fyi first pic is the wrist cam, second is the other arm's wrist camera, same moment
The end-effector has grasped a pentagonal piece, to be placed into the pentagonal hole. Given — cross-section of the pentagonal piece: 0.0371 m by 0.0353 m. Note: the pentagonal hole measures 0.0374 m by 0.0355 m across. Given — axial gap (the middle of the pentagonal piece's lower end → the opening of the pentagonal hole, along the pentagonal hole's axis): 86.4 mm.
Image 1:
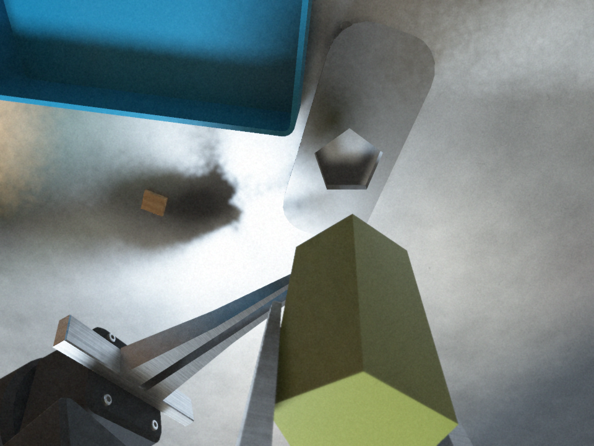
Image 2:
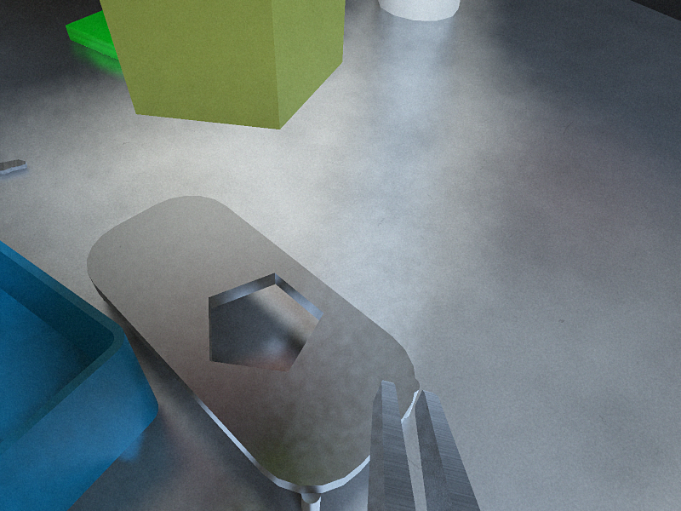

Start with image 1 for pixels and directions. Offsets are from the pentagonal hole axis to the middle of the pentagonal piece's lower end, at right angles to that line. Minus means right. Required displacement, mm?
-4.8 mm
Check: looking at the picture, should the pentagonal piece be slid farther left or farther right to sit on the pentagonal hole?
Farther right
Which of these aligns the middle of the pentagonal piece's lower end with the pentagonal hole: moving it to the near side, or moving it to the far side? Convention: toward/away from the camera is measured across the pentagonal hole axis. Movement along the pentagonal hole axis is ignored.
Near side
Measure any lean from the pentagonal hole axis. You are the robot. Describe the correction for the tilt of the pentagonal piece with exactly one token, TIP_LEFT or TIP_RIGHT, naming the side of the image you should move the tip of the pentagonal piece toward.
TIP_LEFT
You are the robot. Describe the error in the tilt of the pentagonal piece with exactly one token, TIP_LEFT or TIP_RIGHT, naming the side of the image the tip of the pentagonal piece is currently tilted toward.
TIP_RIGHT
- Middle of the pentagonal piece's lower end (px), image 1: (349, 262)
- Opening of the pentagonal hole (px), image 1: (347, 163)
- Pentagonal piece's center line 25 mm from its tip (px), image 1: (351, 316)
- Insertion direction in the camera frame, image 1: [0.07, -0.51, 0.86]
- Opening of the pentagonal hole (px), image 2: (261, 321)
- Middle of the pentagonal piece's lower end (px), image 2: (234, 69)
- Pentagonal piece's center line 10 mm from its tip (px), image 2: (226, 12)
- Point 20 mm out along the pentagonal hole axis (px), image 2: (256, 280)
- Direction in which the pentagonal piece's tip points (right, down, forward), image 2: [-0.04, 0.65, 0.76]
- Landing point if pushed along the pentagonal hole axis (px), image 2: (263, 335)
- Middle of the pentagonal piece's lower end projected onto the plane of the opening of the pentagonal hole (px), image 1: (339, 168)
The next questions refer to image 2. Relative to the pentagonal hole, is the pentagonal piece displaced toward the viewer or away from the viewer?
Toward the viewer
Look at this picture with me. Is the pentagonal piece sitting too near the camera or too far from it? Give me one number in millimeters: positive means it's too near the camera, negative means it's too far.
+5.4 mm
